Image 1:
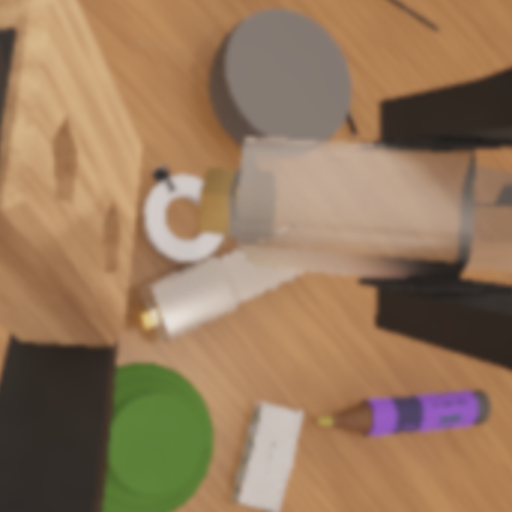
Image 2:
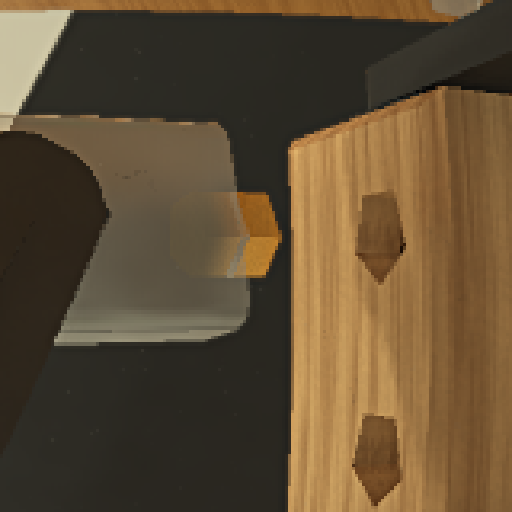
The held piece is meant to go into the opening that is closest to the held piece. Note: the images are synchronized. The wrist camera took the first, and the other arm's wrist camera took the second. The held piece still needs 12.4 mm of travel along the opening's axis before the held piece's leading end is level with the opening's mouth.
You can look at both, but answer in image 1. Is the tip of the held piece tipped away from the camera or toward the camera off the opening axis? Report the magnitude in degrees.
away, 3°

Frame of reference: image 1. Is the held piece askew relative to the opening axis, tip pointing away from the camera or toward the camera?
away

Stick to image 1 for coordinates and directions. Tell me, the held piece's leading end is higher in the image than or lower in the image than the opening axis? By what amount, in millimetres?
higher, 5.0 mm

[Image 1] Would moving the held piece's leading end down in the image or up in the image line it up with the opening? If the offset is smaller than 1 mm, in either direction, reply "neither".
down

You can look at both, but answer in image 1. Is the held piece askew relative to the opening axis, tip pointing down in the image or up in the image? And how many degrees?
up, 4°

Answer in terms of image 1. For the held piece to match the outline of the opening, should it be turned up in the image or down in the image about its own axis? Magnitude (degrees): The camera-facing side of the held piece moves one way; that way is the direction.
up, 10°
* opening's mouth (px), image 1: (112, 239)
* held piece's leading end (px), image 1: (204, 202)
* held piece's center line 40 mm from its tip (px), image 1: (498, 223)
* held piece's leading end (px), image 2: (259, 234)
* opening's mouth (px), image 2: (379, 234)
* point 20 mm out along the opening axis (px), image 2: (217, 229)
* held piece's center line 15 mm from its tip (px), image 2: (137, 232)
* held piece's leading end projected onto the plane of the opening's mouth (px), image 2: (354, 237)
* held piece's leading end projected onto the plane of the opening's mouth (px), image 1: (116, 202)
